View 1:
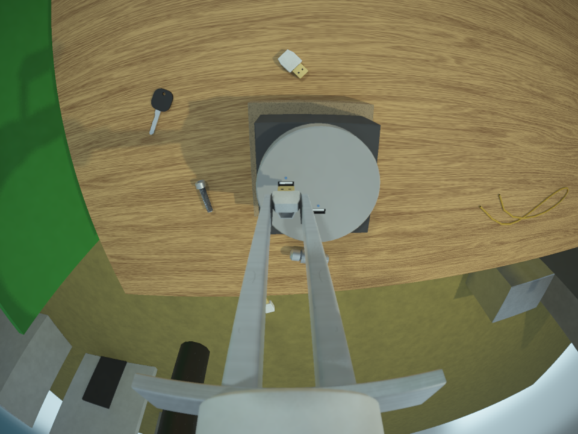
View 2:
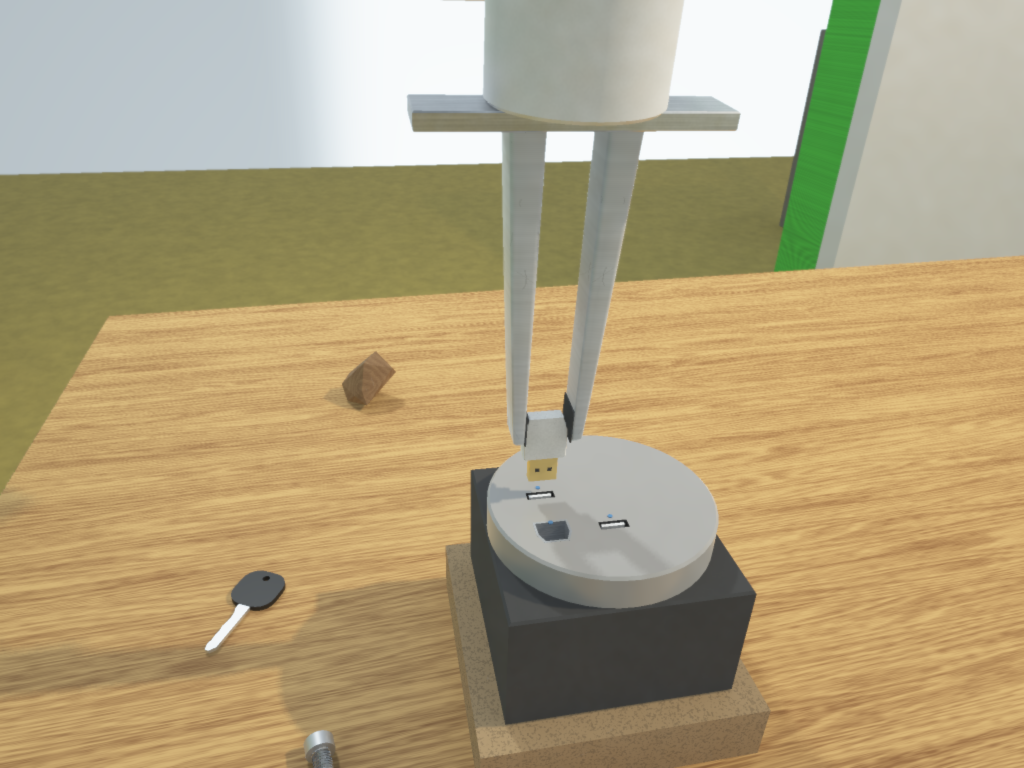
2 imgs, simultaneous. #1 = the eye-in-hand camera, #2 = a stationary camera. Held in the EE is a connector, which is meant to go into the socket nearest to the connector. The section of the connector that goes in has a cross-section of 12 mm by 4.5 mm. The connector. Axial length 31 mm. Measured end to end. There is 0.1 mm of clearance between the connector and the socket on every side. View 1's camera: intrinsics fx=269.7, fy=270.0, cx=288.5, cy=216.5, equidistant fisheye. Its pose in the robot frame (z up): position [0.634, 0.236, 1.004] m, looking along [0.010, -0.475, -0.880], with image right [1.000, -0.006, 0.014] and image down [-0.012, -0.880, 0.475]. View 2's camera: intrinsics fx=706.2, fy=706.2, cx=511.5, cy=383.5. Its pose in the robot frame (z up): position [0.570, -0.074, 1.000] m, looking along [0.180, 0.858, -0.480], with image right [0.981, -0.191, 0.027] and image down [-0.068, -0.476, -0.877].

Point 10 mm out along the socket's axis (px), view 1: (286, 189)
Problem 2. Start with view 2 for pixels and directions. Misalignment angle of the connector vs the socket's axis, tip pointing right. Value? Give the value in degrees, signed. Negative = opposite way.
0.0
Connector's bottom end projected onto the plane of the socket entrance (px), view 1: (286, 184)
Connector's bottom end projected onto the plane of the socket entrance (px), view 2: (540, 495)
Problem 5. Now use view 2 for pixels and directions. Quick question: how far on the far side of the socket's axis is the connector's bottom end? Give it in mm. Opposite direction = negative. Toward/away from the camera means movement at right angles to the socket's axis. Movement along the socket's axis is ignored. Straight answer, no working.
0.0
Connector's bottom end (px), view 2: (541, 477)
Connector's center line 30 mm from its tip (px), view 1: (286, 207)
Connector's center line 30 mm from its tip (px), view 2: (544, 417)
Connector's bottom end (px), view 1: (286, 189)
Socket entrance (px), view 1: (286, 184)
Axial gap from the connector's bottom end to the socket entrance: 9.3 mm
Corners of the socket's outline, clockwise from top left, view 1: (277, 181), (294, 181), (294, 187), (278, 187)
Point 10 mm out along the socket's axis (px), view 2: (541, 476)
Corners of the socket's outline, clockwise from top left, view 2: (525, 493), (552, 490), (555, 497), (527, 500)
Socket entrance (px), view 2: (540, 495)
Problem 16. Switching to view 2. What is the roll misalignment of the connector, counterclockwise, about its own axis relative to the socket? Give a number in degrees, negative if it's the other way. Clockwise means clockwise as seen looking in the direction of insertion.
0.0
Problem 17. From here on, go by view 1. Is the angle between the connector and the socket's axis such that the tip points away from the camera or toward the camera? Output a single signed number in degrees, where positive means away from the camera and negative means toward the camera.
0.0
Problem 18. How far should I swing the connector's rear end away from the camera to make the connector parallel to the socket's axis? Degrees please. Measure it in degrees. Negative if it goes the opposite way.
0.0
